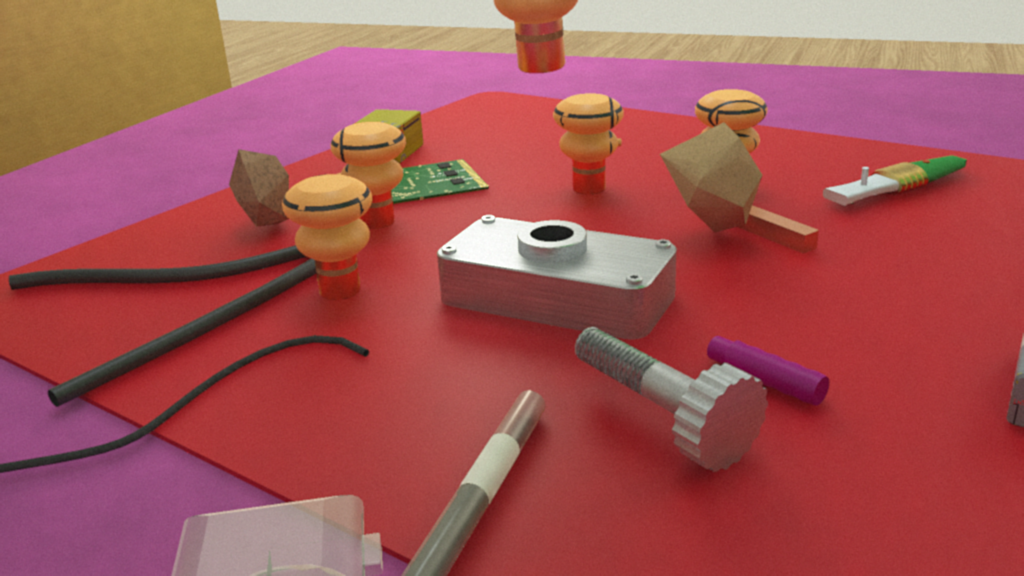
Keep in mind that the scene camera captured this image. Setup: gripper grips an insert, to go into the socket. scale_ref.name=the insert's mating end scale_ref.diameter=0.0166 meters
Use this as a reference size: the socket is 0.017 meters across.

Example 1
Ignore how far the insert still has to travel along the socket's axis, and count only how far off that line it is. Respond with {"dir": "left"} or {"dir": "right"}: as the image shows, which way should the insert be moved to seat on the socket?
{"dir": "right"}

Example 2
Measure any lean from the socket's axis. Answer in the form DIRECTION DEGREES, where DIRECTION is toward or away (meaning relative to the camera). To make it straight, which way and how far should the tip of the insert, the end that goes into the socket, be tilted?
toward 4

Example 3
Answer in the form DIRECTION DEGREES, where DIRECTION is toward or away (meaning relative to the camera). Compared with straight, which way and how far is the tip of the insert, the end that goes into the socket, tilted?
away 4

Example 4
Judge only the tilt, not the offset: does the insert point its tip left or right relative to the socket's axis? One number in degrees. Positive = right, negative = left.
2

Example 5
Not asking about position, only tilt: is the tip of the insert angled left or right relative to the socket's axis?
Right

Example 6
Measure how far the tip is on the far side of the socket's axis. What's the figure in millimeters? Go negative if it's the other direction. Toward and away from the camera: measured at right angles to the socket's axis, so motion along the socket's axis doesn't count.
-0.9
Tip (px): (541,66)
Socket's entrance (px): (551,233)
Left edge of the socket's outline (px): (529,234)
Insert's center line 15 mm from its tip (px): (538,23)
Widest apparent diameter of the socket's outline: 45 px
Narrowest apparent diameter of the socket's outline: 17 px
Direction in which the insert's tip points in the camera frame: [0.09, 0.86, 0.49]
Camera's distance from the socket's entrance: 35.3 cm
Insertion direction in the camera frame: [0.05, 0.90, 0.44]
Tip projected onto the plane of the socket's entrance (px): (547,234)
